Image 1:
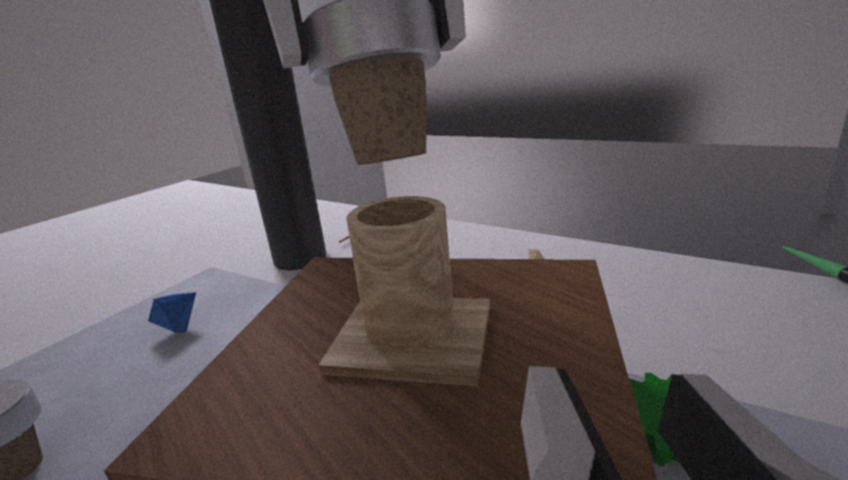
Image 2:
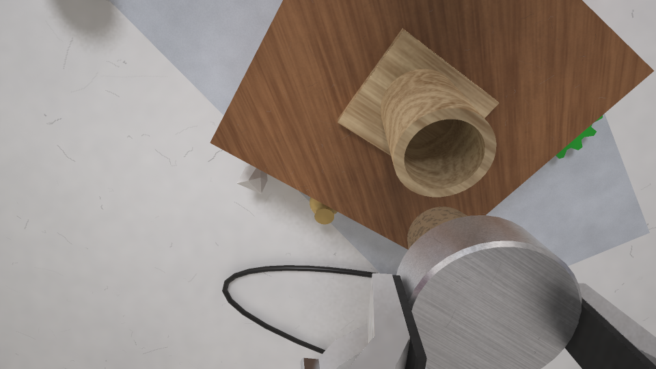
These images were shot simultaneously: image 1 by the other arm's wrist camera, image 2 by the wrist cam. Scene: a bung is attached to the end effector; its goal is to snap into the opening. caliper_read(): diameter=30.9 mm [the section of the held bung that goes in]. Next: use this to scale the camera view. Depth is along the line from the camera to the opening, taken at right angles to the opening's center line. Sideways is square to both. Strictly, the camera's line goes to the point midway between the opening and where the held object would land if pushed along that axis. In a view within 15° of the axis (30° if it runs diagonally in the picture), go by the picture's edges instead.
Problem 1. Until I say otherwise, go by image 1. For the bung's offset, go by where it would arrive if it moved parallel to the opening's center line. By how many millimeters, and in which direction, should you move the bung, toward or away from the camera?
20.2 mm away from the camera
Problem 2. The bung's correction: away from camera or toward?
Away from the camera.
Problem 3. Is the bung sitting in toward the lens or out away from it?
in
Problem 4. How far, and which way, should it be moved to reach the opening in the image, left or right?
1.0 mm left
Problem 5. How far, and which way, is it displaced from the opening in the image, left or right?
1.0 mm right
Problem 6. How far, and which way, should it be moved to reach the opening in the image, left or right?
1.0 mm left
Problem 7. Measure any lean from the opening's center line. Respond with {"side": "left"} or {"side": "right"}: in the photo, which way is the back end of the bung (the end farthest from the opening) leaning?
{"side": "left"}
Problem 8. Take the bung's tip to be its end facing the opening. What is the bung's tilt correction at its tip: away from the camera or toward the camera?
The tip needs 14° away from the camera.
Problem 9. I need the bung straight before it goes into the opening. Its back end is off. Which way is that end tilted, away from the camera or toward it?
Away from the camera.
